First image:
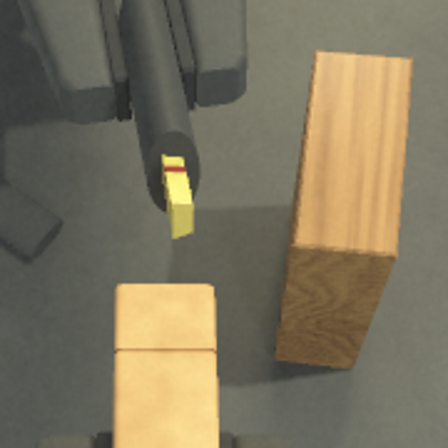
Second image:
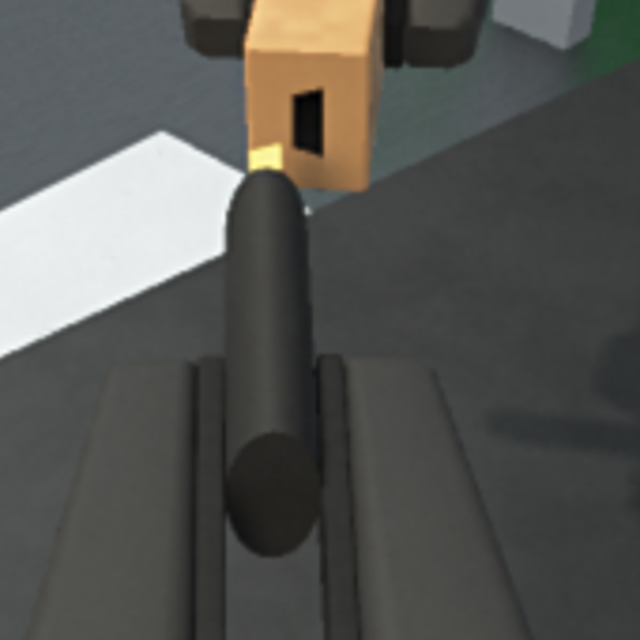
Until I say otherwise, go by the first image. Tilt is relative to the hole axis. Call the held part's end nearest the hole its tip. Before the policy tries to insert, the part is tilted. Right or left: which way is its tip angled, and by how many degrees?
Right, 8 degrees
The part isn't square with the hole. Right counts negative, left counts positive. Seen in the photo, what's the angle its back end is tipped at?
8°
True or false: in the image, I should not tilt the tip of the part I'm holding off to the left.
False
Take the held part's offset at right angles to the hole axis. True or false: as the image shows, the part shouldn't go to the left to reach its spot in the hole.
False
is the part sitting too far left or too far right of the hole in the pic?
too far right
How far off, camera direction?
2.7 mm too close to the camera.
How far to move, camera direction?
2.7 mm away from the camera.
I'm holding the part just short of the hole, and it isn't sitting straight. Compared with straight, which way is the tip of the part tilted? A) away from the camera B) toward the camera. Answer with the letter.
B
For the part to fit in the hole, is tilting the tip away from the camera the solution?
Yes
